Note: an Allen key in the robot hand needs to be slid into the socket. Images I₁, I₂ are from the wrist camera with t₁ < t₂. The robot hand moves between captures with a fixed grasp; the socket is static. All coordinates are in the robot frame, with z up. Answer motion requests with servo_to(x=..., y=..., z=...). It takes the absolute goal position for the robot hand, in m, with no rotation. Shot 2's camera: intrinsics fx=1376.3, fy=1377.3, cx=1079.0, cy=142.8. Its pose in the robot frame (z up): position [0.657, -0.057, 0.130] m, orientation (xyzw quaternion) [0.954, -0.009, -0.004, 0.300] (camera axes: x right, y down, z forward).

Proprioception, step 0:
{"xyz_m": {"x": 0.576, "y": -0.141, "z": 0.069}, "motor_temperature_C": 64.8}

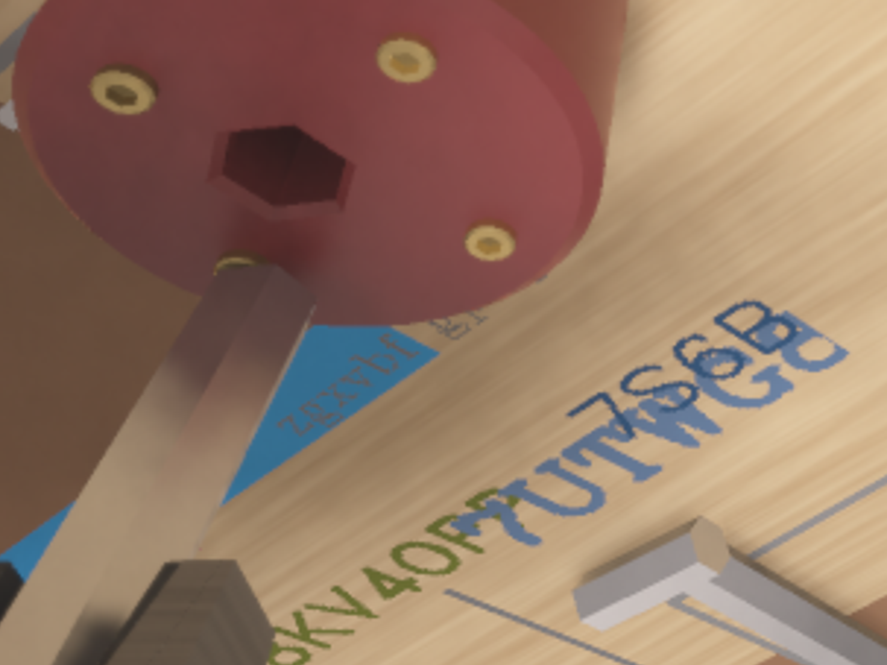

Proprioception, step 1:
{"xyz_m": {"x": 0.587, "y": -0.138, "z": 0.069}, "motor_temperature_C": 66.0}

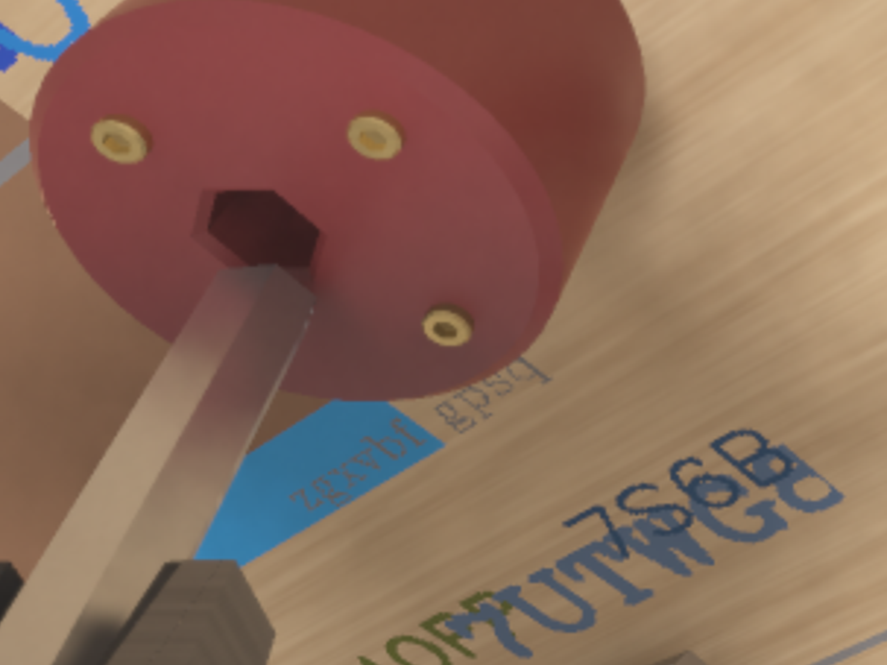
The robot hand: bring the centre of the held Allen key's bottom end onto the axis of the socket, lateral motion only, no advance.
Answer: servo_to(x=0.587, y=-0.132, z=0.069)
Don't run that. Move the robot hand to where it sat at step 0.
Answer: servo_to(x=0.576, y=-0.141, z=0.069)
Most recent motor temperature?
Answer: 66.0 C
